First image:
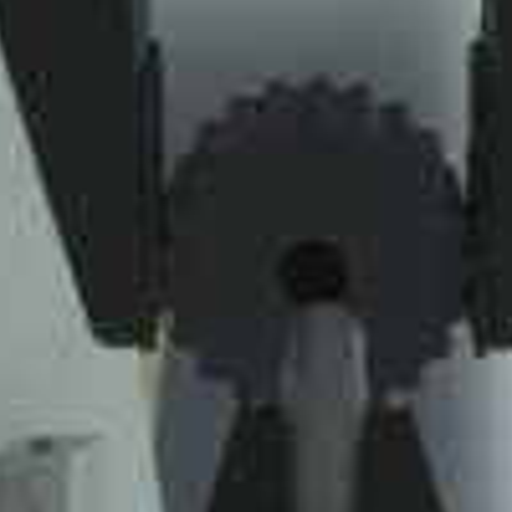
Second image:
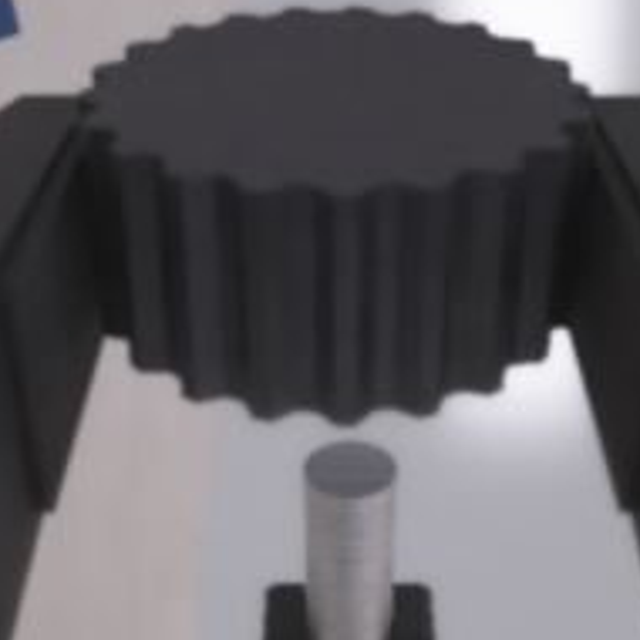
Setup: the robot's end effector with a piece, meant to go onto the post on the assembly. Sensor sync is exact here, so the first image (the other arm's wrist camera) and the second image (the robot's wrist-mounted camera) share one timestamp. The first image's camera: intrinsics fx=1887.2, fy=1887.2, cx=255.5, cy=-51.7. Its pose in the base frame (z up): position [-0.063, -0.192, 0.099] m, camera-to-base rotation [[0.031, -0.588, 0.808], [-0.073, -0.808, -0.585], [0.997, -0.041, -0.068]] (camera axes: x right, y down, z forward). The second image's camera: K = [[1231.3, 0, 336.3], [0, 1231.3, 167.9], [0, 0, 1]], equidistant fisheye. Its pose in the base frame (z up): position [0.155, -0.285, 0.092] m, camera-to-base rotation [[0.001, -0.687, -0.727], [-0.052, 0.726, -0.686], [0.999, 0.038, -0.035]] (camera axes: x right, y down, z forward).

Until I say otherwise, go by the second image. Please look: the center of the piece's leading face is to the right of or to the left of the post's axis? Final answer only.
Left

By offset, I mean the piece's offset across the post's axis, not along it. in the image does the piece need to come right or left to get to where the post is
right

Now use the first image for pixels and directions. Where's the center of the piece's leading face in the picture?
x=313, y=274

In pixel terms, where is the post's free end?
x=324, y=338

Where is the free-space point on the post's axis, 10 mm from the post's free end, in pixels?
x=324, y=296

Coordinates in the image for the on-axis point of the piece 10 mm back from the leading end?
x=314, y=237

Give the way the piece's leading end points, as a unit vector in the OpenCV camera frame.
[-0.04, 0.25, -0.97]

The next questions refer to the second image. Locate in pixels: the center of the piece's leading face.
x=335, y=284

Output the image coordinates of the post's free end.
x=350, y=468

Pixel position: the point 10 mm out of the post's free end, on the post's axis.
x=351, y=367

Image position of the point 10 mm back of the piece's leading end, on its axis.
x=335, y=161

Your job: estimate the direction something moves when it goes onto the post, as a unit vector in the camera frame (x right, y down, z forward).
[0.00, 0.91, 0.42]

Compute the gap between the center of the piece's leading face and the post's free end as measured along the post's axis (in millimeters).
17

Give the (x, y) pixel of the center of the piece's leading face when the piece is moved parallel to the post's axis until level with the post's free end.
x=335, y=463

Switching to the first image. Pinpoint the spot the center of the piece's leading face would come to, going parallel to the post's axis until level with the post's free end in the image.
x=312, y=344
